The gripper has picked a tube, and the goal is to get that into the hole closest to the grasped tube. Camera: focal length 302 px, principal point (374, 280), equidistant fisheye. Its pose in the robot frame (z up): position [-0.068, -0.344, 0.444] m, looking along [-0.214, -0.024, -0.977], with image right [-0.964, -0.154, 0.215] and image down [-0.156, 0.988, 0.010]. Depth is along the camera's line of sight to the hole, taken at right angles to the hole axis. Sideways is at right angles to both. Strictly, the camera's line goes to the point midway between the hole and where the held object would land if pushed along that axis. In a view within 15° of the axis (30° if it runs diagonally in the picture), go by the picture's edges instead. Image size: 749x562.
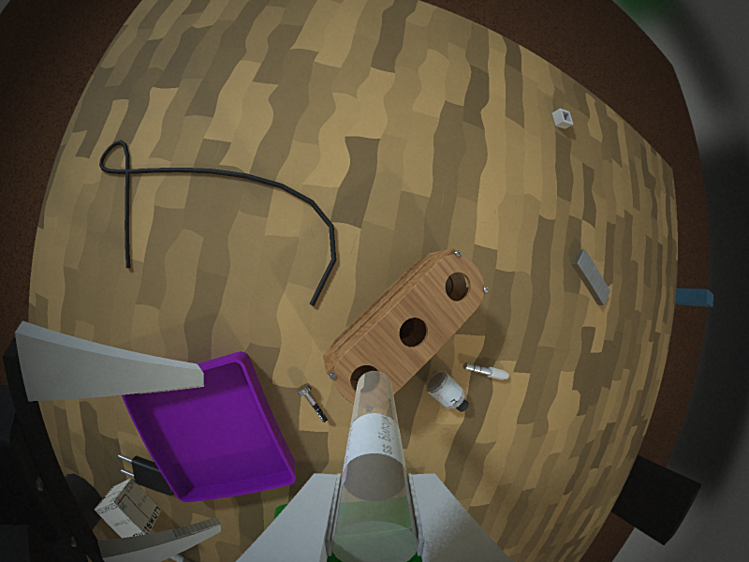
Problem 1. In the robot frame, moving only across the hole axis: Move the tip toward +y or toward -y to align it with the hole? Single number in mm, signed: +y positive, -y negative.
+8.1

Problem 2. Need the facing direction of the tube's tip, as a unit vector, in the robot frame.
[-0.21, -0.02, -0.98]

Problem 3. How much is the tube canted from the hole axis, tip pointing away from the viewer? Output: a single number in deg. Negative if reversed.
+7

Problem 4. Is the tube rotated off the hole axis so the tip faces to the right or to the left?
Right

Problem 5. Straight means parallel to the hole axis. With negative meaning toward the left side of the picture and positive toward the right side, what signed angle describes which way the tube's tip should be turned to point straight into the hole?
-11°

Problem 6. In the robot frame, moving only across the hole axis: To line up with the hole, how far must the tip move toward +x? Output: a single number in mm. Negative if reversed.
-3.4

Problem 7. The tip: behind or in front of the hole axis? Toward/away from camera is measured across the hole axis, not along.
In front
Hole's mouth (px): (365, 379)
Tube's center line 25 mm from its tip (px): (374, 404)
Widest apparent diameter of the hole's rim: 31 px
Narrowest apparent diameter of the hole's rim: 28 px
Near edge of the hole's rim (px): (358, 367)
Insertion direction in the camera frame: [-0.22, -0.01, 0.98]
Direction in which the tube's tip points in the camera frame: [0.00, 0.00, 1.00]
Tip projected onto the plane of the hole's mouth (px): (362, 367)
